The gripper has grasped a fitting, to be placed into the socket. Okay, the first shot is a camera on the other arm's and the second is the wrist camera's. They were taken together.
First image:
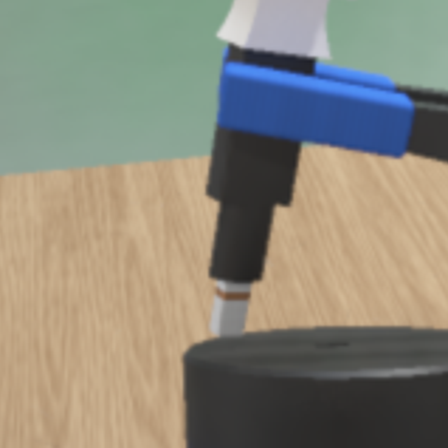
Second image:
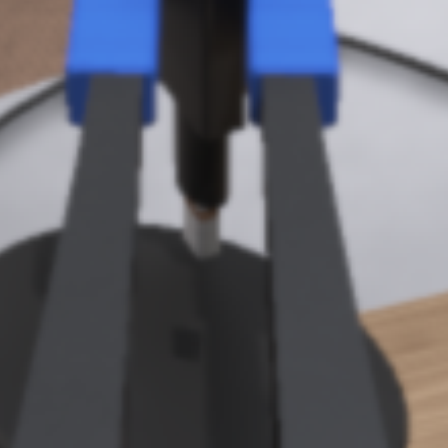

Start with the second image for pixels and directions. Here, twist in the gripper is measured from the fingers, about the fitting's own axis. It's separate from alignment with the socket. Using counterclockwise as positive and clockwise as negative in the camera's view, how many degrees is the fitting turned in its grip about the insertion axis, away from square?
+27°

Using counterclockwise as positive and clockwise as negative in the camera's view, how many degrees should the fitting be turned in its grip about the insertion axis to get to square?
-27°

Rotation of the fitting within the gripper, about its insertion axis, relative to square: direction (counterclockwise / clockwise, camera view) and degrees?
counterclockwise, 27°

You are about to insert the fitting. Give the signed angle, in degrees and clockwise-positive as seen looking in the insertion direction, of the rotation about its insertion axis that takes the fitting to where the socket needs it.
+27°

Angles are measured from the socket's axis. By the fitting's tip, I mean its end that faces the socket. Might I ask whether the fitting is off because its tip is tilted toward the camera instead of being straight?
No

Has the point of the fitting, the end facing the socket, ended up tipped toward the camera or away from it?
Away from it

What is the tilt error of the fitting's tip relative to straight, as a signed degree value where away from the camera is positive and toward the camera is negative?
+13°

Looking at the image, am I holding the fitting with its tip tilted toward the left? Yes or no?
No

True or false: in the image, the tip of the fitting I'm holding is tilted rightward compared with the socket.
True

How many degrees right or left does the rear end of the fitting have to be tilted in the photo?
11° right.

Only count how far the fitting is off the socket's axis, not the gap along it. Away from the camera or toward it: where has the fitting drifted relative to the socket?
Away from it
